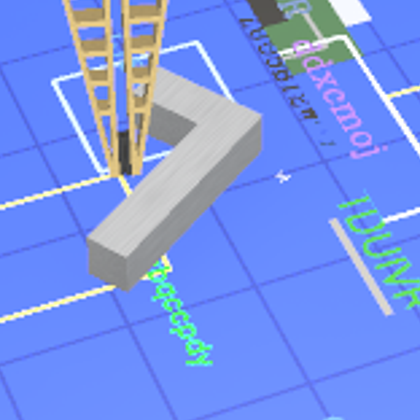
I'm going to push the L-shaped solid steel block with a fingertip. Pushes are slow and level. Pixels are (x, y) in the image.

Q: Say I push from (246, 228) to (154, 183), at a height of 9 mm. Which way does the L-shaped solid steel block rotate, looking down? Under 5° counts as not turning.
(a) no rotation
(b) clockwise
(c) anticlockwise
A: b
